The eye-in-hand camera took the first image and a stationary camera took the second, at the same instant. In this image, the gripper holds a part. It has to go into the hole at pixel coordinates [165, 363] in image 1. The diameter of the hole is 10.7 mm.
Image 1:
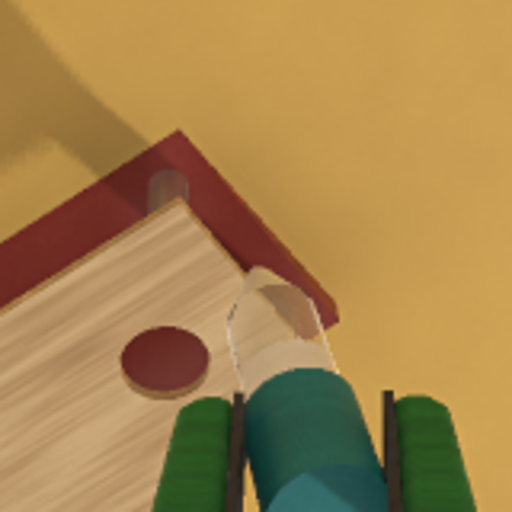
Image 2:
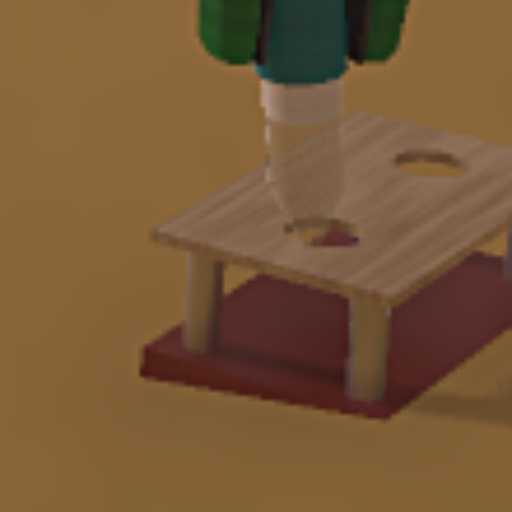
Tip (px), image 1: (257, 275)
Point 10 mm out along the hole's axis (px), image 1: (164, 419)
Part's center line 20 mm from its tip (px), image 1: (291, 390)
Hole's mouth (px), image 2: (324, 232)
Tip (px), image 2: (311, 245)
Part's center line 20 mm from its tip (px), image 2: (302, 98)
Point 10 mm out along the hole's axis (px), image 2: (329, 160)
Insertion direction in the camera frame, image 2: [-0.03, 0.99, 0.17]
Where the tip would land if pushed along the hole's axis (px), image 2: (308, 284)
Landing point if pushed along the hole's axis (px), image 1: (255, 249)
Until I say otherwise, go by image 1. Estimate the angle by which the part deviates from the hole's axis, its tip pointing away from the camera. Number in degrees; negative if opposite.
-1
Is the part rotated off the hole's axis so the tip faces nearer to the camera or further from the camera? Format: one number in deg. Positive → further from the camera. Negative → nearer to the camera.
-1
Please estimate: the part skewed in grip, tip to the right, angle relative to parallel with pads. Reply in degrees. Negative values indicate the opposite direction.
-12
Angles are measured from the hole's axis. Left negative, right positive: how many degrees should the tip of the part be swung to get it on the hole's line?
7°
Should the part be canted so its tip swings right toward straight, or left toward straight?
Right
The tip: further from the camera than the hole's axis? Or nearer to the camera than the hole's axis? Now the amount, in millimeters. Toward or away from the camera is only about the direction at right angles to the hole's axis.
Nearer, 15.2 mm
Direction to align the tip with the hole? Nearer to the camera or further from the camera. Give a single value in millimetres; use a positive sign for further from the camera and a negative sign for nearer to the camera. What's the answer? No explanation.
15.2
